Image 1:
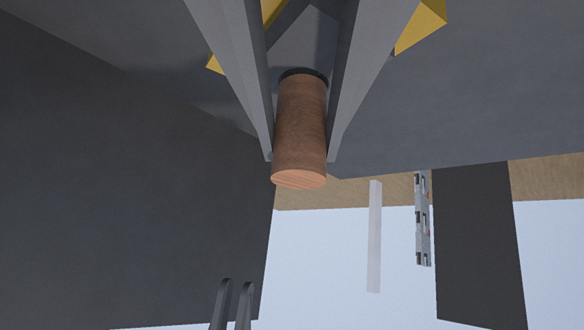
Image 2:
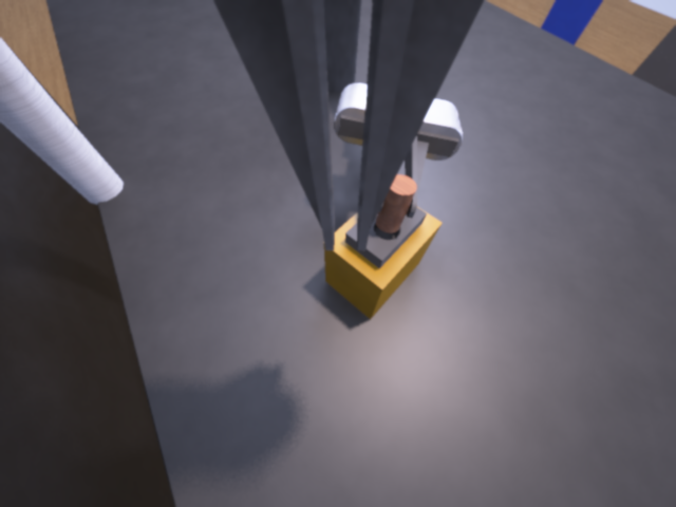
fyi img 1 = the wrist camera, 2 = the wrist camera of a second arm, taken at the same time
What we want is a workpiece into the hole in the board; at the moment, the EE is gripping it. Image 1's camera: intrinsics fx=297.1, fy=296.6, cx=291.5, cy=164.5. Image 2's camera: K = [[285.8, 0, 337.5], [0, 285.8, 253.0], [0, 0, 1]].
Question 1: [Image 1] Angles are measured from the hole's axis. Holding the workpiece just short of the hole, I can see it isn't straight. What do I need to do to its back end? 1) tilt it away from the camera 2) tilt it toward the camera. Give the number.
1
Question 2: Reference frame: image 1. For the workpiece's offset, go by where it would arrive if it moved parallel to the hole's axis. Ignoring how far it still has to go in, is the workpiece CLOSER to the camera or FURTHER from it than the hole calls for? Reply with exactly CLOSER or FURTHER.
CLOSER
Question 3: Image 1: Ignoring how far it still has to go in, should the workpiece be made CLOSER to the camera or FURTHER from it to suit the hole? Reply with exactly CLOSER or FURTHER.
FURTHER
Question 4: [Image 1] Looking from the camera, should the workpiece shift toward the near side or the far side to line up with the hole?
Far side
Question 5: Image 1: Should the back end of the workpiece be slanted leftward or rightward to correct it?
It should be slanted leftward.
